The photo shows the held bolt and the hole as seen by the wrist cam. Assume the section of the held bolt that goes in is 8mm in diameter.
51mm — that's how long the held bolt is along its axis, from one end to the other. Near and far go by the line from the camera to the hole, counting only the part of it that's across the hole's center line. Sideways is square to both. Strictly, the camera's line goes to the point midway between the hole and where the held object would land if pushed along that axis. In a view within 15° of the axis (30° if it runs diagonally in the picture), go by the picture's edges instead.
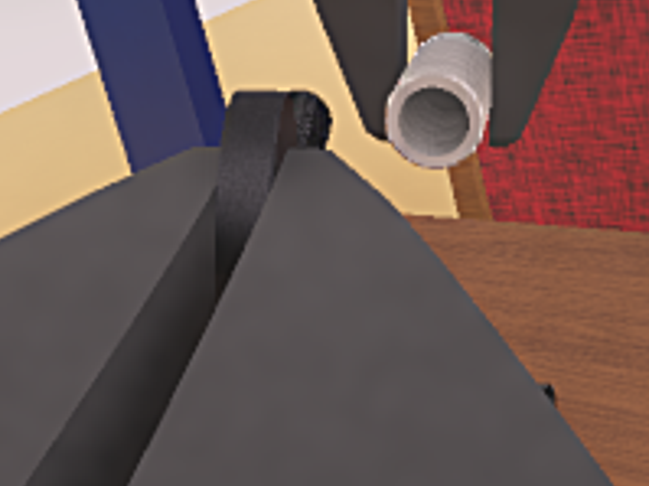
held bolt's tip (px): [299, 120]
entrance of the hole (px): [433, 122]
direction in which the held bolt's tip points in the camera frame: [-0.02, -0.30, 0.95]
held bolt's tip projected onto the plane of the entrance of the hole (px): [304, 114]

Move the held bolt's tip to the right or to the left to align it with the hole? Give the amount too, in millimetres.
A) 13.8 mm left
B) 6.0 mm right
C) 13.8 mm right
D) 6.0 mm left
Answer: C

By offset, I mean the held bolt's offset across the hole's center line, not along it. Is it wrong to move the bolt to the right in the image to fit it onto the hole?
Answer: No
